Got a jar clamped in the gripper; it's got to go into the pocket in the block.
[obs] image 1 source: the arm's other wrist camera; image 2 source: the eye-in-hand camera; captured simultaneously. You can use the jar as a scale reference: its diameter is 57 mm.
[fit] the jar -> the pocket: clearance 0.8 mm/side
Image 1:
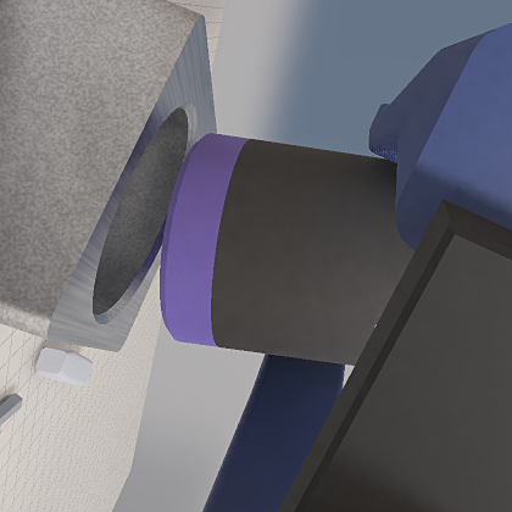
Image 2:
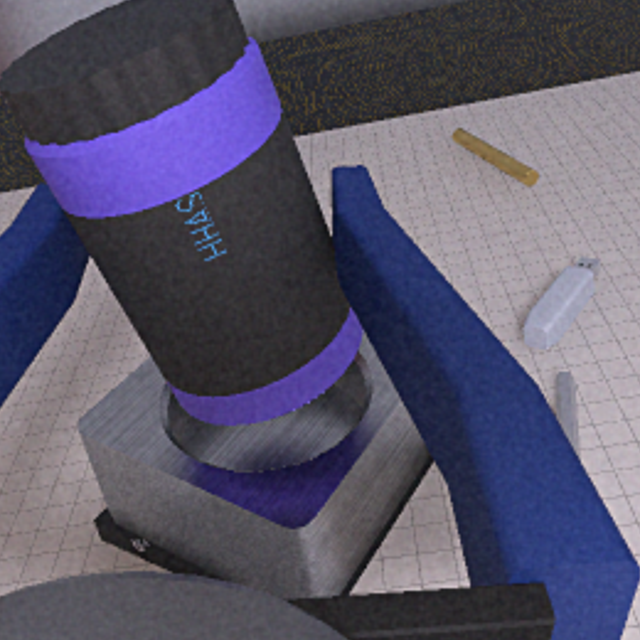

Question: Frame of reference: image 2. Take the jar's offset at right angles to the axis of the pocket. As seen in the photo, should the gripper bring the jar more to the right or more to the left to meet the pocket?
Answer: It should bring it more to the left.
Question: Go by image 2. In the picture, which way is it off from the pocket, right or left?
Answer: right
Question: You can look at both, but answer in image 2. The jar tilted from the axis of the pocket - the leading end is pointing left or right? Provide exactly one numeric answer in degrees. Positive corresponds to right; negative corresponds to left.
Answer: 13
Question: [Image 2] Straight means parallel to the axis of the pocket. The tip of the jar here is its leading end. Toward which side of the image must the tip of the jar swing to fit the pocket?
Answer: Left
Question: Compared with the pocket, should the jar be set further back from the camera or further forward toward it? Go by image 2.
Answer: Further forward
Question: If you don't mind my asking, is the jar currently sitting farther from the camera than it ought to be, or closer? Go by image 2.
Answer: farther
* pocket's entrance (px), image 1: (150, 213)
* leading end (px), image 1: (192, 235)
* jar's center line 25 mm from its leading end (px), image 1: (282, 248)
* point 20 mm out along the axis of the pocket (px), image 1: (222, 239)
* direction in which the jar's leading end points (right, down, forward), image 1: [-0.99, -0.14, -0.04]
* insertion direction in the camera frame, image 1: [-0.93, -0.36, -0.11]
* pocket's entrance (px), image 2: (265, 389)
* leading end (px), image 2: (269, 354)
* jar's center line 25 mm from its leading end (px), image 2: (236, 287)
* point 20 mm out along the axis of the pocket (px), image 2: (256, 336)
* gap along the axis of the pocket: 11.9 mm
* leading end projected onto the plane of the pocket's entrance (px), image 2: (274, 385)
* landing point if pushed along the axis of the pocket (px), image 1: (150, 220)
